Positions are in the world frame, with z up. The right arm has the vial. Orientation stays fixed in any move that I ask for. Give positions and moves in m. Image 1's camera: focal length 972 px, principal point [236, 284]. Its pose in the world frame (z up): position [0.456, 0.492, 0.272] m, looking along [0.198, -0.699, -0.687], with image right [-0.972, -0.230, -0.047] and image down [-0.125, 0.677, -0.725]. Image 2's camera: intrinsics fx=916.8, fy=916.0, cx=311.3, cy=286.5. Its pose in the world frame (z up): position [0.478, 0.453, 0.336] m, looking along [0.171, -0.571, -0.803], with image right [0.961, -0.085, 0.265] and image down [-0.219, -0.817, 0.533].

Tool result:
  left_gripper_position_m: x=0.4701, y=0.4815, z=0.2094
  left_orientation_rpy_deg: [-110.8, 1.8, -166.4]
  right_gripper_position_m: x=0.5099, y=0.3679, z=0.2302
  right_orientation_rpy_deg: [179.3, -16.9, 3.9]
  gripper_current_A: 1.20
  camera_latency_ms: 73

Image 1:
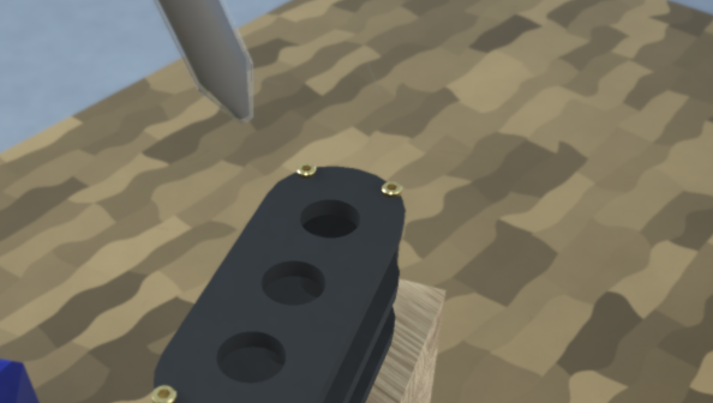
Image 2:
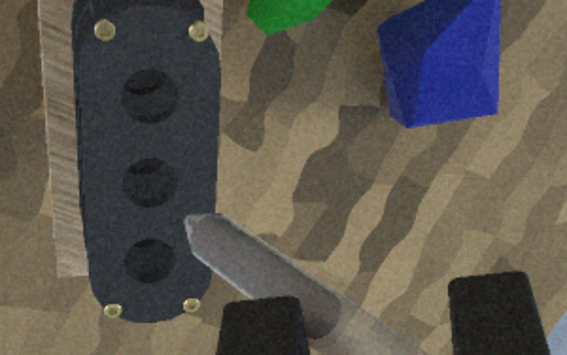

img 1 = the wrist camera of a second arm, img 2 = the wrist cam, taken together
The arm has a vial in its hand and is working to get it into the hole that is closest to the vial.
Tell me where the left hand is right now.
x=0.4701, y=0.4815, z=0.2094
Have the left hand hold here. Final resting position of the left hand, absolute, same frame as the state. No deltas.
x=0.4701, y=0.4815, z=0.2094
